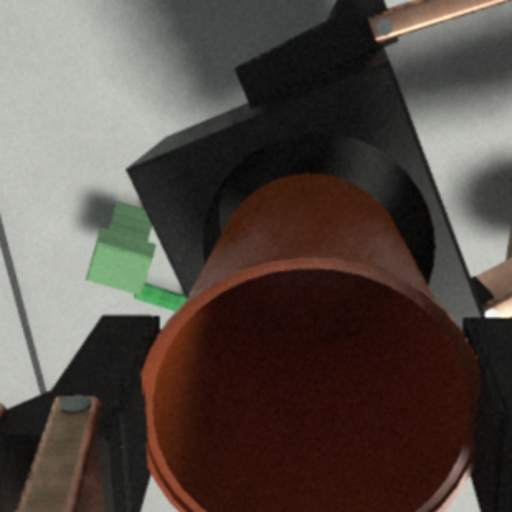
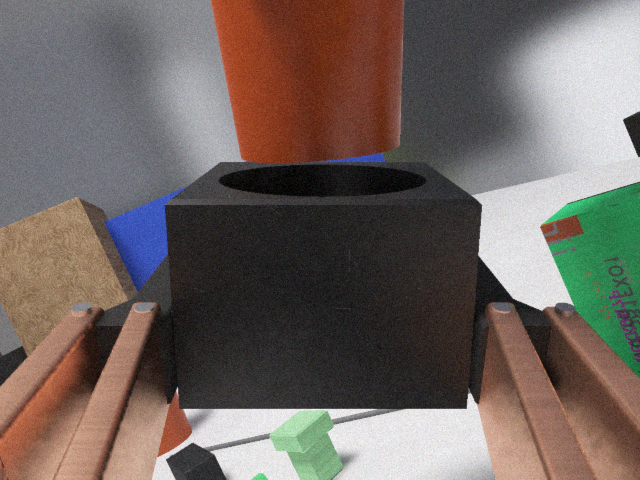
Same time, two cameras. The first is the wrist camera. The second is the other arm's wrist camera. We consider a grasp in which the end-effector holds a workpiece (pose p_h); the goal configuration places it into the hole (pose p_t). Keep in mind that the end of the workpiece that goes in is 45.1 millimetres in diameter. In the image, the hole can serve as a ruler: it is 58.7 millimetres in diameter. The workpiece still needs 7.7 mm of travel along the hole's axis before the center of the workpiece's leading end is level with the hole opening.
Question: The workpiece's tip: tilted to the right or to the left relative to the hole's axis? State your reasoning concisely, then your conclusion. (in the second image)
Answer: Tip at (320, 150)
30 mm back along its center line: (311, 39)
If it were straight, that would be at (320, 39)
The difference has a component of 8.9 px to the left
At about 3.68 px/mm, that's 8.9 / 3.68 = 2.4 mm
Its tail end leans asin(2.4 / 30) = 5° that way, so its tip points to the right
=> right
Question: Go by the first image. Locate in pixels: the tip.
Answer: (310, 263)
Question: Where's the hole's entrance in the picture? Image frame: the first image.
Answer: (318, 250)
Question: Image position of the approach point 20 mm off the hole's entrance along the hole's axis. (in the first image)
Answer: (315, 273)
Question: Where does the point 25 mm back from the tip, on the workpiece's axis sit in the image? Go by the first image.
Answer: (310, 303)
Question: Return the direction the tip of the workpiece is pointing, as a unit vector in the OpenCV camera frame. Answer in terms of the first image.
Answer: [0.00, -0.38, 0.92]
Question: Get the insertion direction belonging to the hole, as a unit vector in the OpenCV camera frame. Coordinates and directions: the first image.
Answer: [0.04, -0.32, 0.95]
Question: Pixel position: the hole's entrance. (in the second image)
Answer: (322, 177)
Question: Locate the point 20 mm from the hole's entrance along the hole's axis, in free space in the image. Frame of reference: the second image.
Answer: (322, 105)
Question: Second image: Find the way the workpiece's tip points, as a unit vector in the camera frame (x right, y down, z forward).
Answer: [0.08, 0.96, 0.27]
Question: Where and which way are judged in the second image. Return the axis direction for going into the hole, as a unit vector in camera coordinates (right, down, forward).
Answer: [0.00, 0.97, 0.26]
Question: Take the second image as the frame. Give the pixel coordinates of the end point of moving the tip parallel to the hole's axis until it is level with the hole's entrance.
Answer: (320, 176)
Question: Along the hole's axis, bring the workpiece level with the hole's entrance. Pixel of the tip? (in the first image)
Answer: (312, 255)
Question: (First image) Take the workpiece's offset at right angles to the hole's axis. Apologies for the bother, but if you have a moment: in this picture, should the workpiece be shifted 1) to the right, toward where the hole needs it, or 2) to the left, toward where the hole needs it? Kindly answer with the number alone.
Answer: 1
